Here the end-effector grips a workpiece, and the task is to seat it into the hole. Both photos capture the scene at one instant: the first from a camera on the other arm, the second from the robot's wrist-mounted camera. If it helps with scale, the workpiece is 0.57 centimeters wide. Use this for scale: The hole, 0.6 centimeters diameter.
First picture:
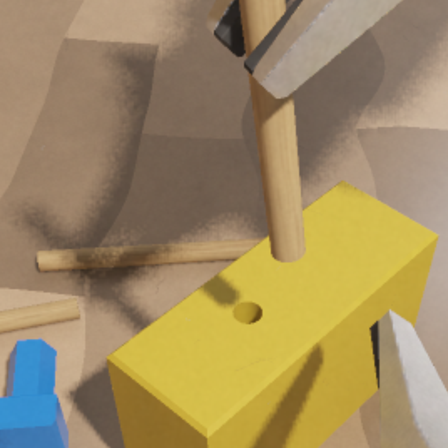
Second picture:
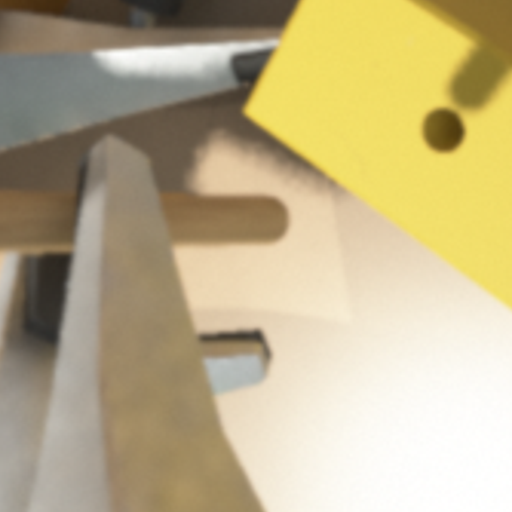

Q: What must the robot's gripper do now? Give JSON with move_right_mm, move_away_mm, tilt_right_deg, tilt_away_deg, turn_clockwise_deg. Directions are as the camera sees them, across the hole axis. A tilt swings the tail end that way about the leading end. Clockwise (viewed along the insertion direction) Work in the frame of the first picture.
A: {"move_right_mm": -6.9, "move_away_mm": 10.6, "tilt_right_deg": 7, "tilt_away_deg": -2, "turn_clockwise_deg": 0}
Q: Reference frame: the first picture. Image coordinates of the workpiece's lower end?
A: (288, 250)
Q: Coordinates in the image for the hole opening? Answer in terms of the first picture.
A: (247, 312)
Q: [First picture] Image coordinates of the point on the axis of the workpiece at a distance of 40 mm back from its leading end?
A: (263, 9)
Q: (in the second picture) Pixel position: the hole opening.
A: (443, 130)
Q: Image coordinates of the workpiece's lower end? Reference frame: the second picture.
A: (268, 220)
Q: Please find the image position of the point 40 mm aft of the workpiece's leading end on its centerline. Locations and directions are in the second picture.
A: (59, 221)
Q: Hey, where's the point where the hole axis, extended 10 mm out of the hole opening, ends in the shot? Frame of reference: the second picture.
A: (407, 137)
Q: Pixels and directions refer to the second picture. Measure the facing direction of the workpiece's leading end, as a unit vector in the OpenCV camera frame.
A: [0.61, 0.07, 0.79]
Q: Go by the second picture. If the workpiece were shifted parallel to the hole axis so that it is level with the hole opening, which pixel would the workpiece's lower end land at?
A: (376, 191)
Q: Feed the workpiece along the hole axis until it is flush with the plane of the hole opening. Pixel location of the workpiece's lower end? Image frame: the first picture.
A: (281, 355)
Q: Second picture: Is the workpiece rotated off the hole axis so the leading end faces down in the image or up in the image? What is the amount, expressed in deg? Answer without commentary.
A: down, 7°
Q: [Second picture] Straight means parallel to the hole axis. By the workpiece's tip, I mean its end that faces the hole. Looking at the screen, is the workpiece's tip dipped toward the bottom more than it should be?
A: Yes
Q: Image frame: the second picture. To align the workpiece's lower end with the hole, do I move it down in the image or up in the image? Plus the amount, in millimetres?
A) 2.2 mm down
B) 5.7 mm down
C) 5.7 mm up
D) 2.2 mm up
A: C
